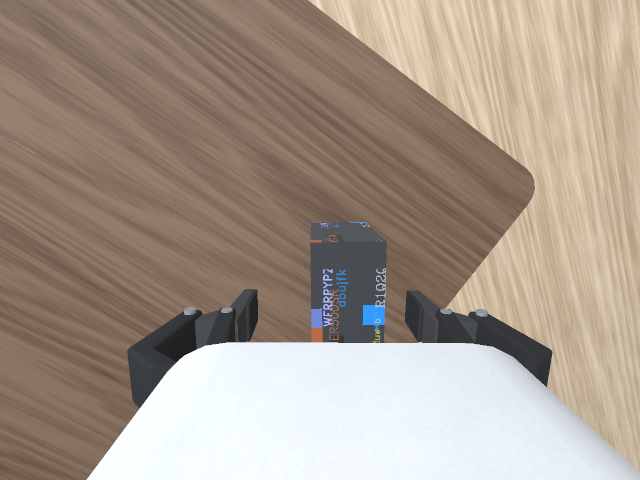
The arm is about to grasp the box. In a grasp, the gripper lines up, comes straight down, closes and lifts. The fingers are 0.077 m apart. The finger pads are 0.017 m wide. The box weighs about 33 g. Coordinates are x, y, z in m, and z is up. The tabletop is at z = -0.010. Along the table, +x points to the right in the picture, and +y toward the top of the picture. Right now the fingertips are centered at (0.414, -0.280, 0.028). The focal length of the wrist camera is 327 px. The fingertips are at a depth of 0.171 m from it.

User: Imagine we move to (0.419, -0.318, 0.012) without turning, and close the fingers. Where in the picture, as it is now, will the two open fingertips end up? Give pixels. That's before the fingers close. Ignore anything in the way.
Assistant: (273, 354) and (402, 354)

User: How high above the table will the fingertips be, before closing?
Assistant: 0.022 m

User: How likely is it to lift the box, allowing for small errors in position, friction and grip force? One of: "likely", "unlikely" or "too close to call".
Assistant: unlikely

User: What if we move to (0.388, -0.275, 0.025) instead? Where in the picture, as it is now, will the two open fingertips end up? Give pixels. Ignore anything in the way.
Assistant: (208, 294) and (354, 295)

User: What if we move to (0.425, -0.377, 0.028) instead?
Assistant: (284, 464) and (416, 463)
